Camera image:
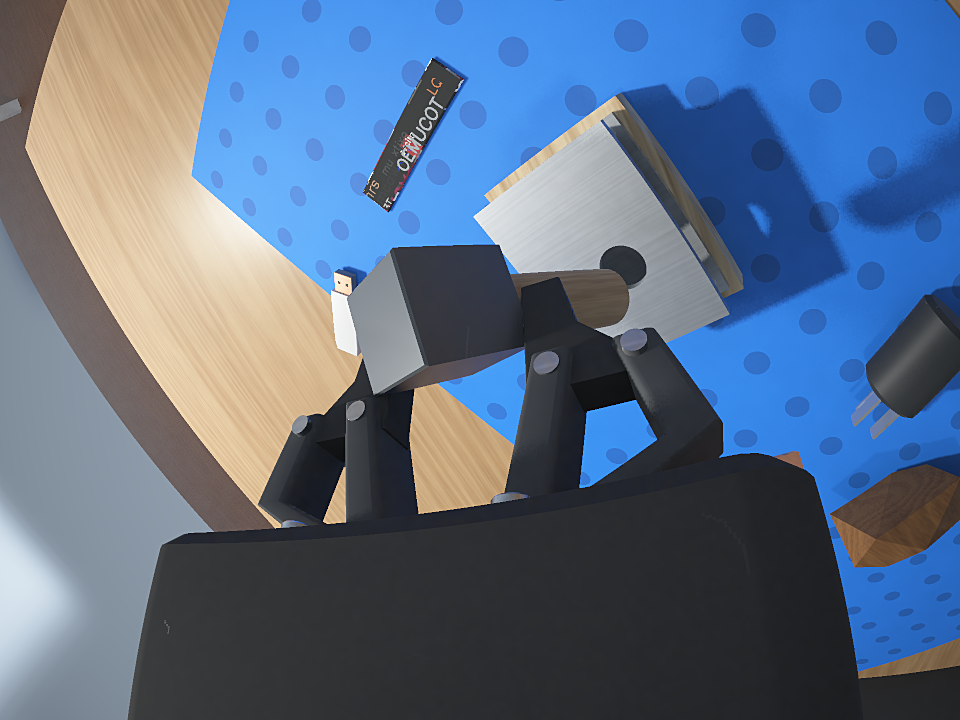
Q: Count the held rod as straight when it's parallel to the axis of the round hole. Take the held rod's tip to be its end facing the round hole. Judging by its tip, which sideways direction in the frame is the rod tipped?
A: Right

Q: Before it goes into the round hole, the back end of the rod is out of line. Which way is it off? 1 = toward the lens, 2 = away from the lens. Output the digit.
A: 1

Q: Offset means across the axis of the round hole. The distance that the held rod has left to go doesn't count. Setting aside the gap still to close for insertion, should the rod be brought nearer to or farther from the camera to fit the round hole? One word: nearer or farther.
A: farther
